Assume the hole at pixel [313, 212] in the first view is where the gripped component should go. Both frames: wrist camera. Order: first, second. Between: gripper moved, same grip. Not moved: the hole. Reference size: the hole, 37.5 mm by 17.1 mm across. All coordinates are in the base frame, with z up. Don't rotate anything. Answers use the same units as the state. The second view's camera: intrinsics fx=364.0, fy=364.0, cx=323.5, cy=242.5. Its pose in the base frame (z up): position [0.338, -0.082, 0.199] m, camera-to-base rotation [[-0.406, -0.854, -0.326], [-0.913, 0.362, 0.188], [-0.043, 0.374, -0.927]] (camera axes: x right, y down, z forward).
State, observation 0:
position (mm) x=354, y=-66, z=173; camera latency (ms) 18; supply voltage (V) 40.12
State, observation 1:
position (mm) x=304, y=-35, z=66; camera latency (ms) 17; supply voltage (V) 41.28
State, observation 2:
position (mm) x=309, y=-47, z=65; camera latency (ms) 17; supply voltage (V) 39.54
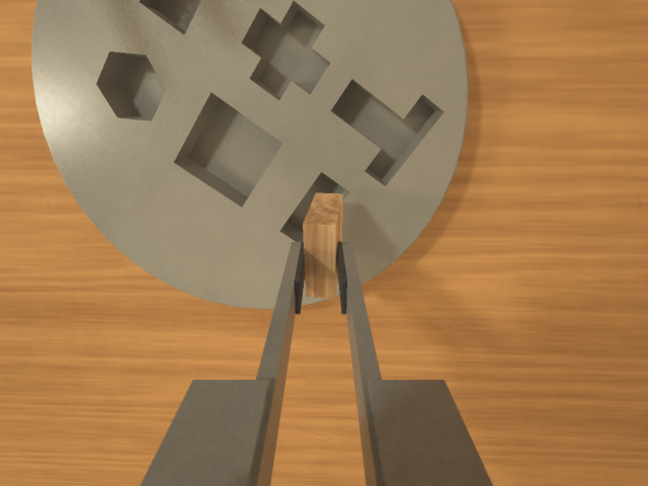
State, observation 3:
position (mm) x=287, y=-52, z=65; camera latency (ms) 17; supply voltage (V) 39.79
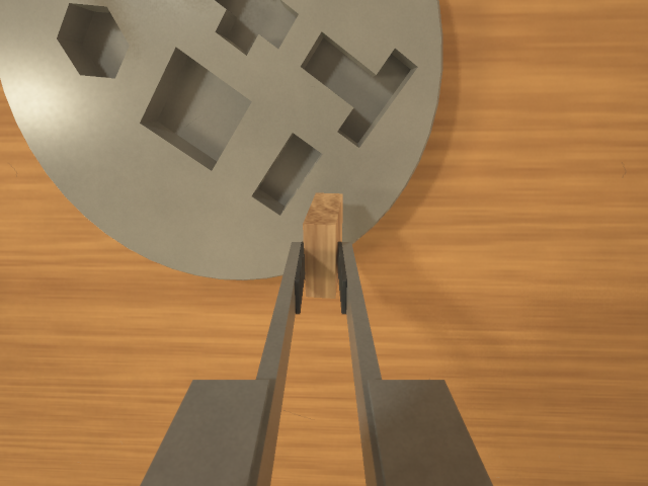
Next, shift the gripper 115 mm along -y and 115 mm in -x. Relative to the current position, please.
x=-115, y=-115, z=0
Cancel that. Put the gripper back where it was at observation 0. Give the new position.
x=354, y=-66, z=173
